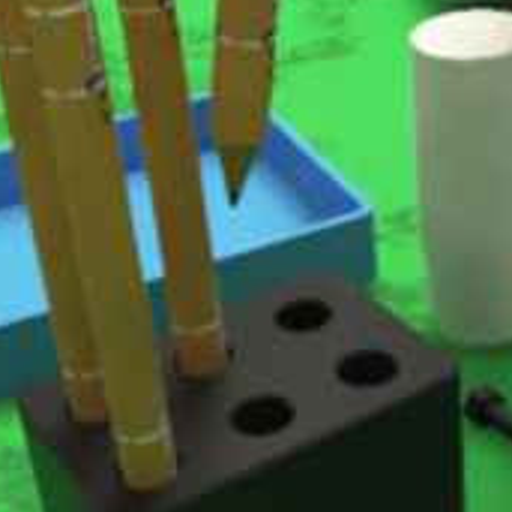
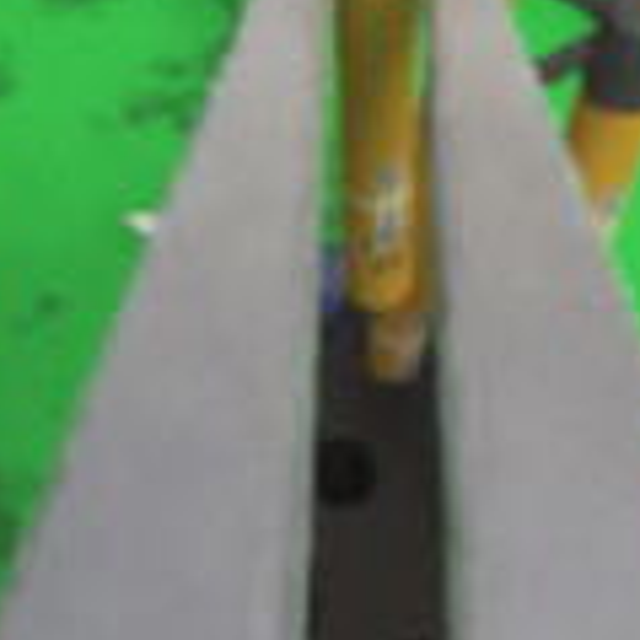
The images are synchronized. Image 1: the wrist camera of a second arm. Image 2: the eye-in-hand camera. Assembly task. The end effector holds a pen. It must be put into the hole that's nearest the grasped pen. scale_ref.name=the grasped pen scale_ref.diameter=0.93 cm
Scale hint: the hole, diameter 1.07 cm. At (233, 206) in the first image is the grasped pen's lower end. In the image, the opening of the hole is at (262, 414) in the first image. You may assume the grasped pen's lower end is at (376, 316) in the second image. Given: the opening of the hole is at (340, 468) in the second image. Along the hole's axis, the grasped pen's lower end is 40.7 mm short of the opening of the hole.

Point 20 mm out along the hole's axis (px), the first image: (248, 317)
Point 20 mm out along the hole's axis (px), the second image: (356, 396)
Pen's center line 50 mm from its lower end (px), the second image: (376, 126)
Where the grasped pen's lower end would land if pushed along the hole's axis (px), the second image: (341, 469)
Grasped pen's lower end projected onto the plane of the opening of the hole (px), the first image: (261, 413)
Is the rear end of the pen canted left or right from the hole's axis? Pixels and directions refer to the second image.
Left
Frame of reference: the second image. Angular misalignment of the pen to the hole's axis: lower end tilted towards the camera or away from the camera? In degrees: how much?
Away, 9 degrees
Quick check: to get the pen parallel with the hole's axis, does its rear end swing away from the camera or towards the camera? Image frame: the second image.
Away
